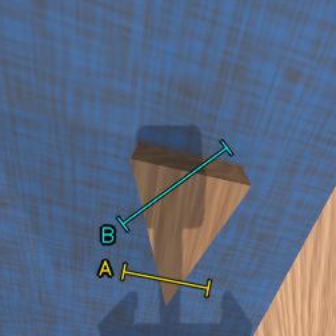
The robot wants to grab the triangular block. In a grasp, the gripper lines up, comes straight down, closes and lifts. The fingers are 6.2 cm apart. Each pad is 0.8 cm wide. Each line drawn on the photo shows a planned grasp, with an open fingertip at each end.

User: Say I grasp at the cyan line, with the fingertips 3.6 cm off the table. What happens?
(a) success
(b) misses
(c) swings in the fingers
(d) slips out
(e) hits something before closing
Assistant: b
